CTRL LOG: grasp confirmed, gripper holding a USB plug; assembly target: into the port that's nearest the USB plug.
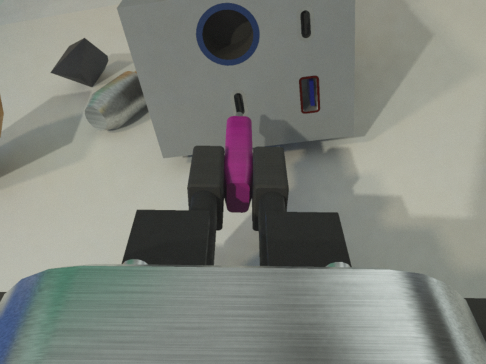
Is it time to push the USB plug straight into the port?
Not yet. Twist the USB plug 9° anticlockwise, as seen from its rear end. Then guide it straight in.
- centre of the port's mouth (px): (239, 104)
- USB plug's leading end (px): (239, 122)
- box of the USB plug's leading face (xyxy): [235, 111, 243, 133]
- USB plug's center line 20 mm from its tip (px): (238, 157)
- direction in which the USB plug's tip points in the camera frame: [0.00, -0.62, 0.79]
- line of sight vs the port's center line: 28°
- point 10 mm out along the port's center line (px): (239, 118)
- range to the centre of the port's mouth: 16.2 cm
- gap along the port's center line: 1.29 cm
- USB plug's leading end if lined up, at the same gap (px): (239, 122)
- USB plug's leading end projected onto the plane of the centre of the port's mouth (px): (239, 103)
